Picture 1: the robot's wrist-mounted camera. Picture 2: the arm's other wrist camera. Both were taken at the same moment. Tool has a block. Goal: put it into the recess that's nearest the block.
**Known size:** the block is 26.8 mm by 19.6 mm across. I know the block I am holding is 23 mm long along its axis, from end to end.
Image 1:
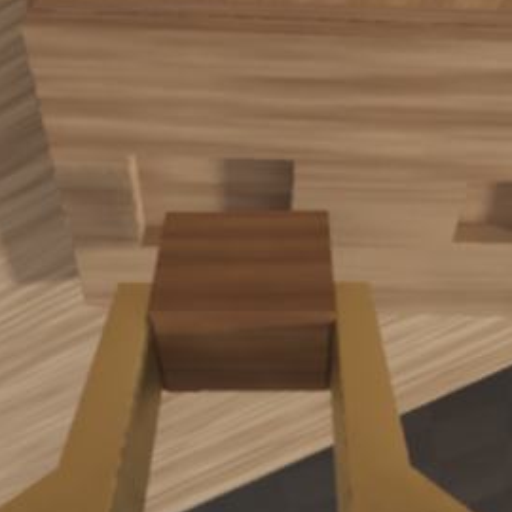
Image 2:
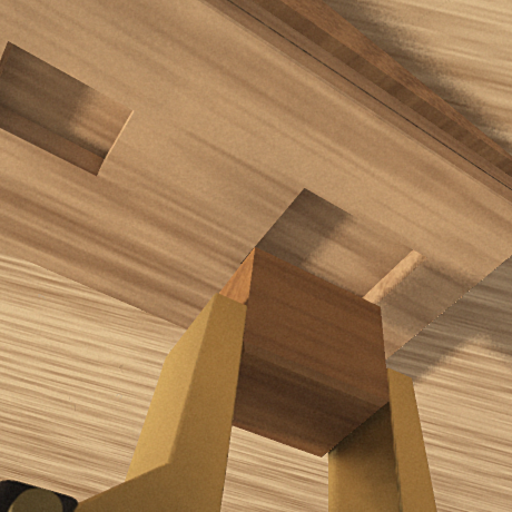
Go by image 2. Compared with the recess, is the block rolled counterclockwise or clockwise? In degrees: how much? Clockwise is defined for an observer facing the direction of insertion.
2° counterclockwise
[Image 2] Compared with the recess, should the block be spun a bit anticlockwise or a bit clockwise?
clockwise
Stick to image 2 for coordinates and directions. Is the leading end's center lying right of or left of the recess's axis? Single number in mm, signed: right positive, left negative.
-8
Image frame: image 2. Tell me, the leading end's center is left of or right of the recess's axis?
Left
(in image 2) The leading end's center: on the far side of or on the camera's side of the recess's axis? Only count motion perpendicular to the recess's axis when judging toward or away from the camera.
Camera's side
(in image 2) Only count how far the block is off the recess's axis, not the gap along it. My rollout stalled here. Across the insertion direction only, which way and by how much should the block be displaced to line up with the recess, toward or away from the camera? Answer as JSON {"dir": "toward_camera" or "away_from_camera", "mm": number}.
{"dir": "away_from_camera", "mm": 2}
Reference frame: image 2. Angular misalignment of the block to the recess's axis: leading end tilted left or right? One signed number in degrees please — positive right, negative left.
0
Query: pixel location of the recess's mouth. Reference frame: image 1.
(213, 205)
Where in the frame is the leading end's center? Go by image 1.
(249, 248)
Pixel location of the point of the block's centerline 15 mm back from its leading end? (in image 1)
(245, 316)
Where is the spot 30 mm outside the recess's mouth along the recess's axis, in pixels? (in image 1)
(197, 329)
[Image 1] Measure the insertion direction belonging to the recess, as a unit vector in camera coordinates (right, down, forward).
[0.00, -0.65, 0.76]
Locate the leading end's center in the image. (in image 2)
(291, 306)
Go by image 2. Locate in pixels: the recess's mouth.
(333, 260)
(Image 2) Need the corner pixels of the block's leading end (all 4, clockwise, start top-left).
(257, 249), (372, 304), (321, 355), (211, 308)
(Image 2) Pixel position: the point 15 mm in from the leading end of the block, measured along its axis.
(288, 369)
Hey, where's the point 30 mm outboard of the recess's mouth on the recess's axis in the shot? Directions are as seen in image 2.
(336, 377)
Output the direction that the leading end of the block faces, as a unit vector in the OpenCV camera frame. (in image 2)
[0.00, -0.65, 0.76]
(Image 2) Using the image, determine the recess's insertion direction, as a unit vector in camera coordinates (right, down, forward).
[-0.01, -0.65, 0.76]
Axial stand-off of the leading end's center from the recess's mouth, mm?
15 mm
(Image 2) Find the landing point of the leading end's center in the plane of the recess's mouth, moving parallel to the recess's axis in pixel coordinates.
(294, 254)
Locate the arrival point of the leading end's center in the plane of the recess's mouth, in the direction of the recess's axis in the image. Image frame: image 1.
(252, 193)
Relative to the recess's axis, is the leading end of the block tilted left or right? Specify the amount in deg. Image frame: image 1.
0°
